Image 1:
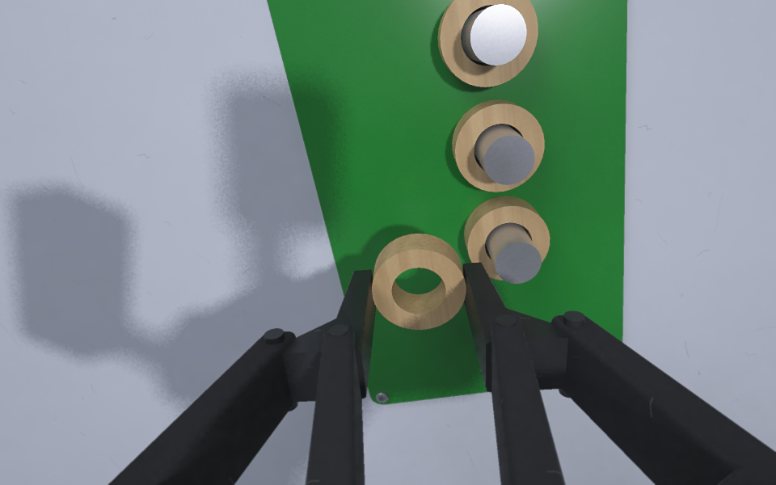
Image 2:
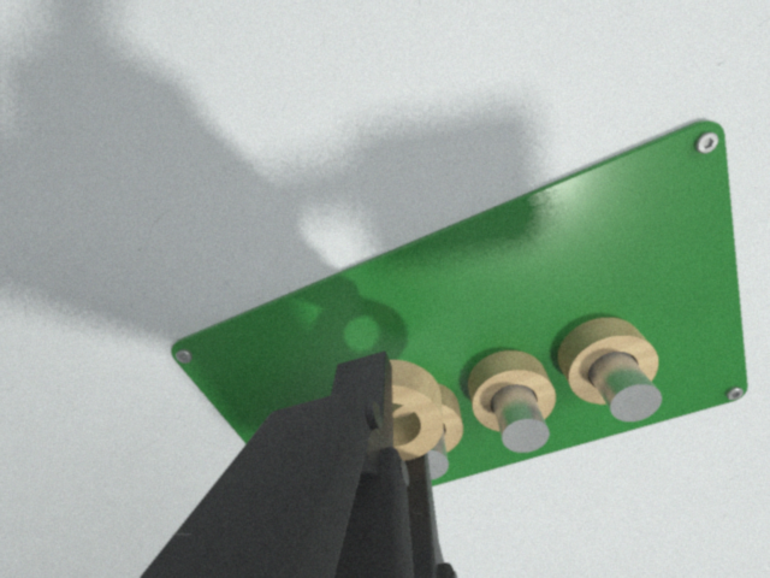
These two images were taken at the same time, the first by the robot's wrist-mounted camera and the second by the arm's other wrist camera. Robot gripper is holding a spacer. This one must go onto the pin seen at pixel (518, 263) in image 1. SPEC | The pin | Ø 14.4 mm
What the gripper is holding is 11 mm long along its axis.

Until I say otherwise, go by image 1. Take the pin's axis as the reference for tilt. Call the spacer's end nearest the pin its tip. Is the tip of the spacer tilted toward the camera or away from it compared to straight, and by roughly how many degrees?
Toward the camera, 2°

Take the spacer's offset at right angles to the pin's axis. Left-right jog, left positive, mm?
-31 mm
